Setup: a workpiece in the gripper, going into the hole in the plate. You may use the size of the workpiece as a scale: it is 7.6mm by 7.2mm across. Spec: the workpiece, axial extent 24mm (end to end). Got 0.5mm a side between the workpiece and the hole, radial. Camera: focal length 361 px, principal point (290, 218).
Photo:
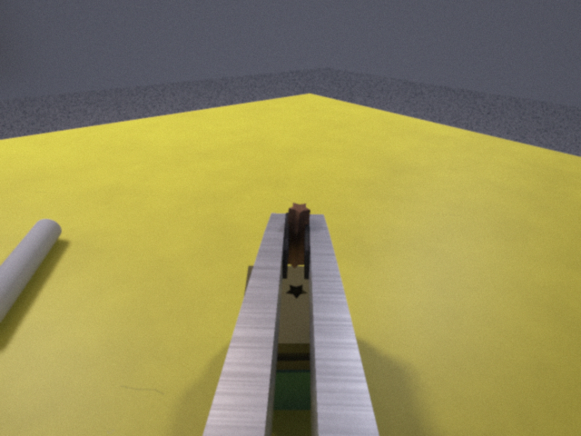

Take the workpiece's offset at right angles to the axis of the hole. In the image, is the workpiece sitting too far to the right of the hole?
No
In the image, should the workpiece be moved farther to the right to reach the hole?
Yes
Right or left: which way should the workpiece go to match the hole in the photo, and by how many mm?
Right, 1.0 mm
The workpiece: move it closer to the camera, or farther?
Farther
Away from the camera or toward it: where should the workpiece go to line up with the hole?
Away from it
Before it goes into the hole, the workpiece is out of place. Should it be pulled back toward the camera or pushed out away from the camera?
Pushed out
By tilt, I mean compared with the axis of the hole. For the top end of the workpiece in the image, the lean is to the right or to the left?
right
